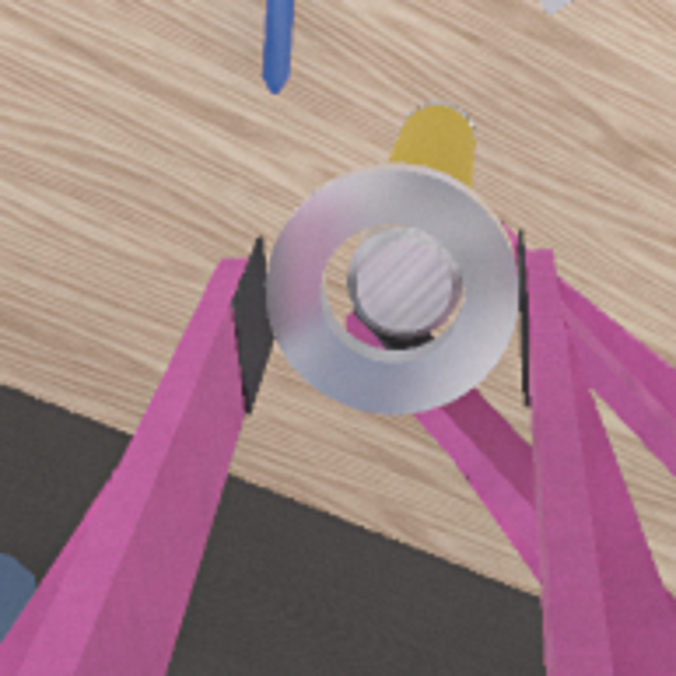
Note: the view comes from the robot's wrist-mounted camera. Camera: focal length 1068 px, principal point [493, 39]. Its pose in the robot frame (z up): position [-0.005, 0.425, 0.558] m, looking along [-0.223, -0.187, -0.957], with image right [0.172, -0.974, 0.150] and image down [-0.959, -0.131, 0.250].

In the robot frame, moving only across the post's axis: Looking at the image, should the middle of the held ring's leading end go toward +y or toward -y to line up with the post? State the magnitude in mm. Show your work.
Move to the right ≈ 1.7 mm, along [-0.07, -0.98, 0.18]
Move away from the viewer ≈ 1.7 mm, along [-0.99, 0.08, 0.08]
y: 1.7 × -0.98 + 1.7 × 0.08 = -1.5 mm
Answer: -y, 1.5 mm
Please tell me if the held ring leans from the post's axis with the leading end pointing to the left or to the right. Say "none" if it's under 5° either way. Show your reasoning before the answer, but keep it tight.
Leading end at [394, 283]
10 mm back along its center line: [389, 303]
If it were straight, that would be at [389, 304]
The difference has a component of 0.4 px to the left
At about 5.77 px/mm, that's 0.4 / 5.77 = 0.1 mm
Its tail end leans asin(0.1 / 10) = 1° that way, so its leading end points to the right
Answer: none
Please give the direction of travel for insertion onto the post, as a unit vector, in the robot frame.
[-0.10, -0.17, -0.98]
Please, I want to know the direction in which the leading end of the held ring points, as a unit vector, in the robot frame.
[-0.10, -0.17, -0.98]
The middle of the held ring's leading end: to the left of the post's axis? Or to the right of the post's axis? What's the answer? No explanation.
left
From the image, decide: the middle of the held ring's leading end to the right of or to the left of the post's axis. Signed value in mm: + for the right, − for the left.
-1.7
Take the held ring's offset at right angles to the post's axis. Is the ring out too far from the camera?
No
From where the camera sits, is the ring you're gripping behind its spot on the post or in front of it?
In front
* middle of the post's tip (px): [403, 286]
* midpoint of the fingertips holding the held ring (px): [393, 285]
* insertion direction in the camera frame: [0.00, -0.13, 0.99]
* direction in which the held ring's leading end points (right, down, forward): [0.01, -0.12, 0.99]
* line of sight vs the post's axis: 21°
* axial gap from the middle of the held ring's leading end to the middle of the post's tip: 4.1 mm
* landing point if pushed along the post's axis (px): [396, 276]
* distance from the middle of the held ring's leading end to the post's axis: 2.4 mm
